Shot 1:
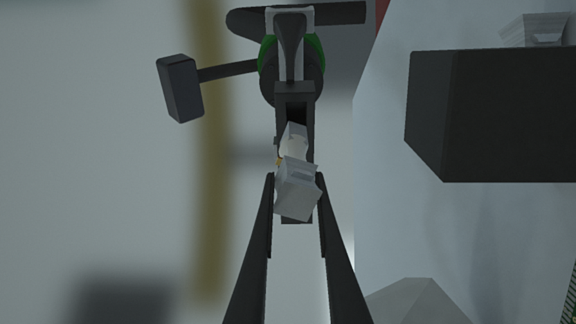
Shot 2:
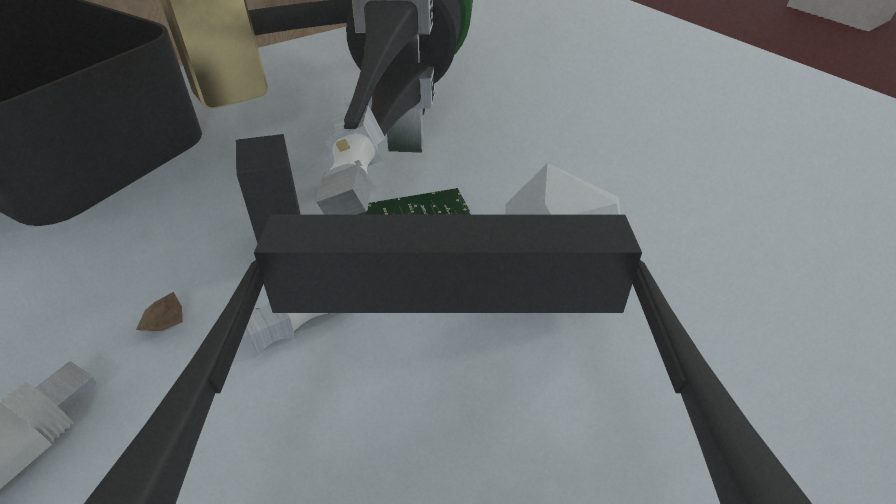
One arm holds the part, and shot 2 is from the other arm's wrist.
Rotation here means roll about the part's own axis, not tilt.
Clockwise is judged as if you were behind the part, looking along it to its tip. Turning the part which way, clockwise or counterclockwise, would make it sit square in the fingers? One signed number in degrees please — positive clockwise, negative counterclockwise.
-21.4
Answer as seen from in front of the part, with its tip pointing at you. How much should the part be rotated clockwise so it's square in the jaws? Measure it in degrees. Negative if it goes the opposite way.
+21.4
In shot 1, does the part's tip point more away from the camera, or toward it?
away
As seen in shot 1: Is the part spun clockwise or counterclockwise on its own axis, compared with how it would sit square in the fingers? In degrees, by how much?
clockwise, 21.4 degrees
